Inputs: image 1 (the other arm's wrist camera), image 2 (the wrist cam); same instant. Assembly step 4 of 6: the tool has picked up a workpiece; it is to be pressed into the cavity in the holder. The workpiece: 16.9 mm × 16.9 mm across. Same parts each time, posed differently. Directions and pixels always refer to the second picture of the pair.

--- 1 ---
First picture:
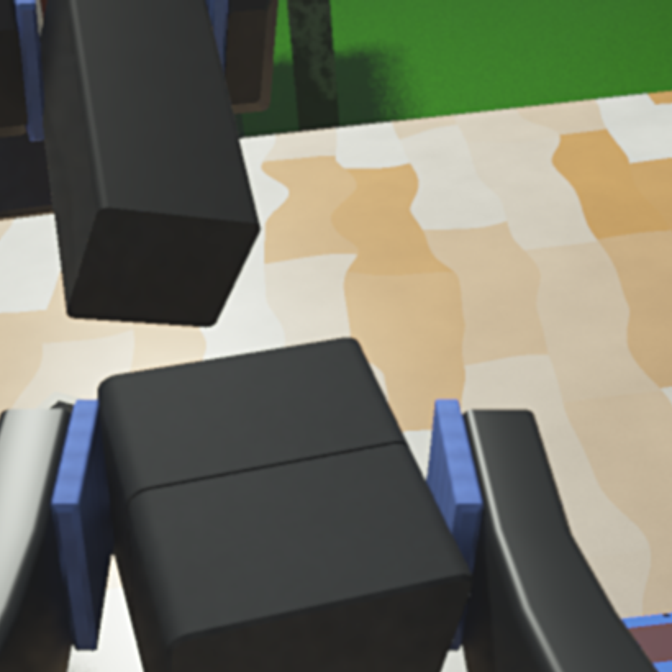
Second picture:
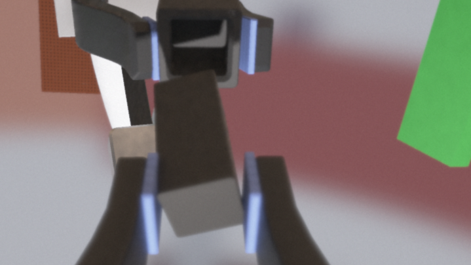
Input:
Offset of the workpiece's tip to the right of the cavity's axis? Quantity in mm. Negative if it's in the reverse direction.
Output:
-2.3
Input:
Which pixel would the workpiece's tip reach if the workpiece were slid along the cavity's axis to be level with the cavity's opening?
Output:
(191, 72)
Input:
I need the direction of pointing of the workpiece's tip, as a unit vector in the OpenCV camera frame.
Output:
[-0.10, -0.74, 0.66]

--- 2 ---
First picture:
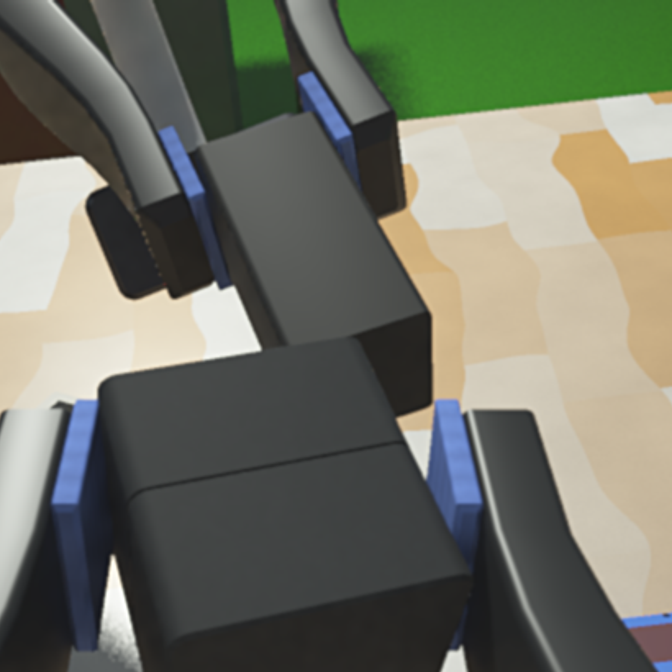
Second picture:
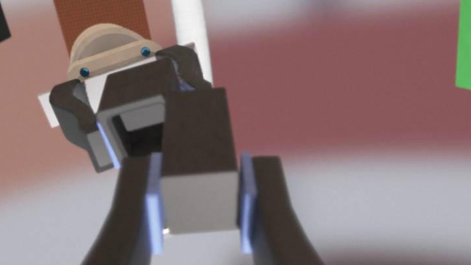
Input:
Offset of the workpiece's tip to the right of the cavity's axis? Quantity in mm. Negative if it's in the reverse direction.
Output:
16.0
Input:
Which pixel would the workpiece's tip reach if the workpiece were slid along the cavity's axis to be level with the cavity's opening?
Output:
(196, 96)
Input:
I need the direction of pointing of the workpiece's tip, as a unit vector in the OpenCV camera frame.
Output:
[-0.04, -0.62, 0.78]

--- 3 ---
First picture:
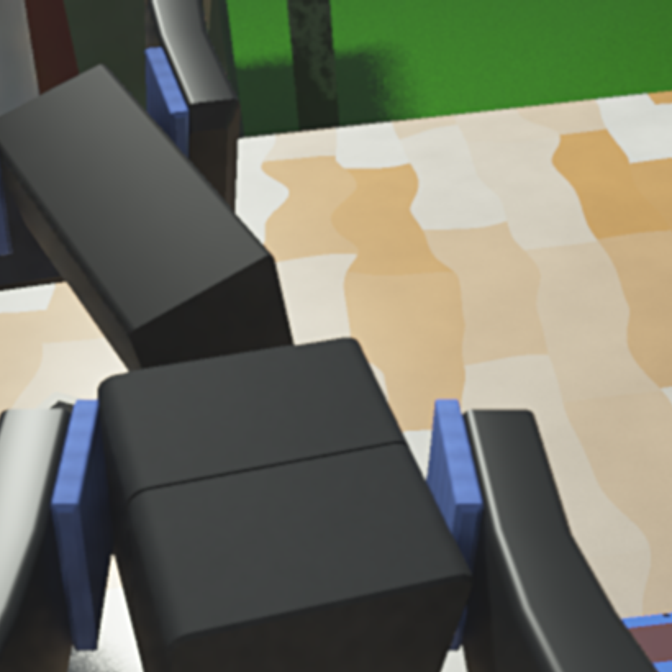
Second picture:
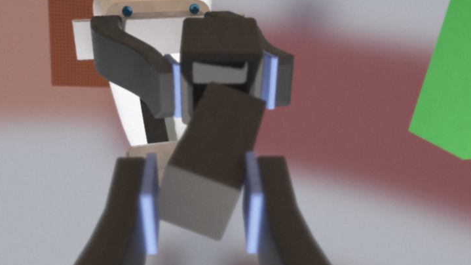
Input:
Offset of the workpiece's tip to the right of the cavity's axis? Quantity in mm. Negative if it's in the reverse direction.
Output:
2.3
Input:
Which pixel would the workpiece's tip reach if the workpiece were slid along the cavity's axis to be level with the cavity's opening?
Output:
(228, 94)
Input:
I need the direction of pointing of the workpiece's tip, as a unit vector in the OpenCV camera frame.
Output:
[0.24, -0.62, 0.75]

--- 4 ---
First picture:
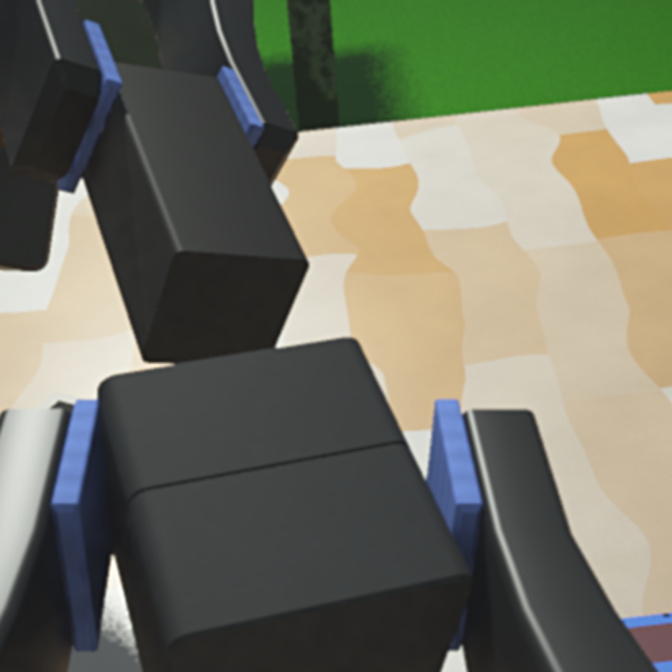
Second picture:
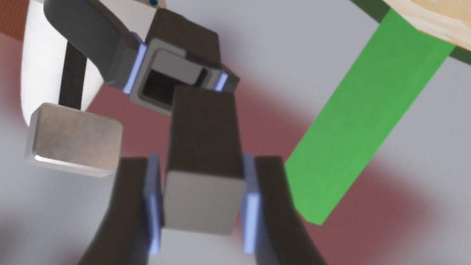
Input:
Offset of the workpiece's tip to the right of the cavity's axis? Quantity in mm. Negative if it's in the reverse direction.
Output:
8.5
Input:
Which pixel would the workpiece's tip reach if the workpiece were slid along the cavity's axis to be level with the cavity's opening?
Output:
(200, 75)
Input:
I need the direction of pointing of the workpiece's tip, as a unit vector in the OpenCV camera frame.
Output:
[-0.02, -0.63, 0.78]
